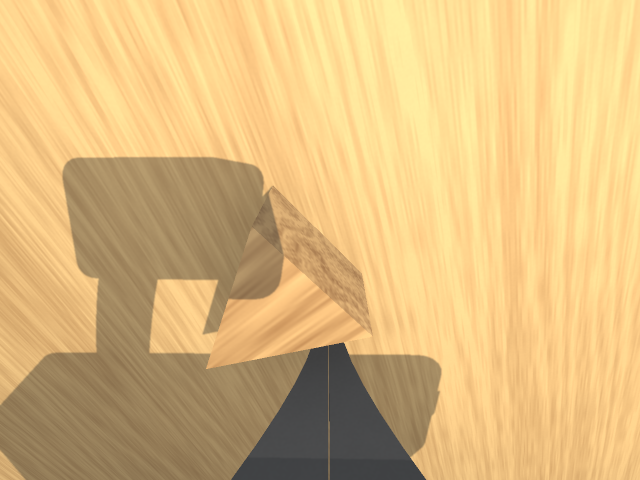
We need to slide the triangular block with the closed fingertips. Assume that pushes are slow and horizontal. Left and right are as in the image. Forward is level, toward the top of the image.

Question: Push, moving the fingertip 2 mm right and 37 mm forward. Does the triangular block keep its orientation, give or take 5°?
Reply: No
